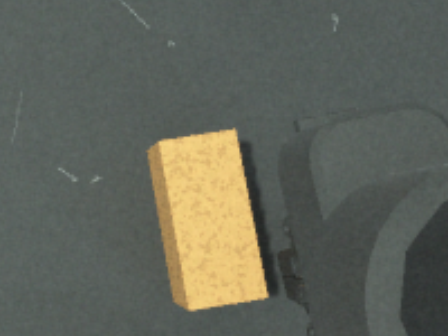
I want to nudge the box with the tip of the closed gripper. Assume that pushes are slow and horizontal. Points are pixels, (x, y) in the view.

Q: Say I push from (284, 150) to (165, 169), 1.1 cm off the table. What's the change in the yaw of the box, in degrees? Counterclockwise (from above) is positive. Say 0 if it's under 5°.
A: 30
